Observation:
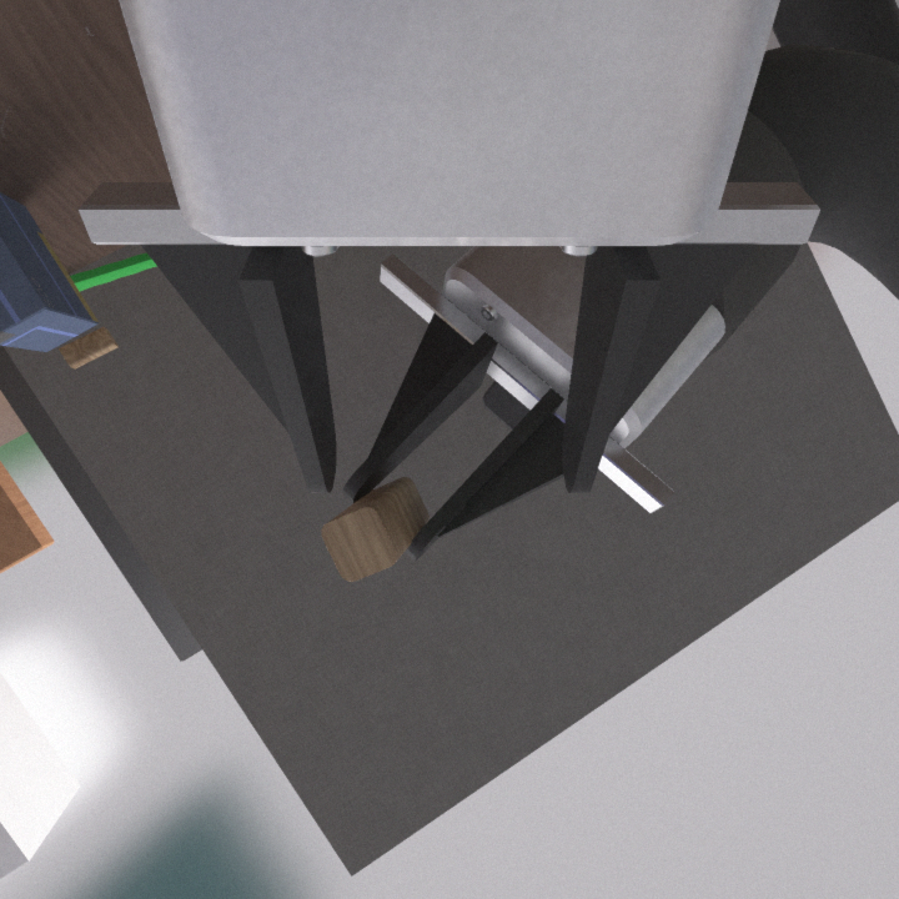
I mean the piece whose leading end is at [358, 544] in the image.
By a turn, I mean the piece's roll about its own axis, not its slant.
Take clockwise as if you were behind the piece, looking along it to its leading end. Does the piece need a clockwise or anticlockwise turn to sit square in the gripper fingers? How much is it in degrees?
26° clockwise
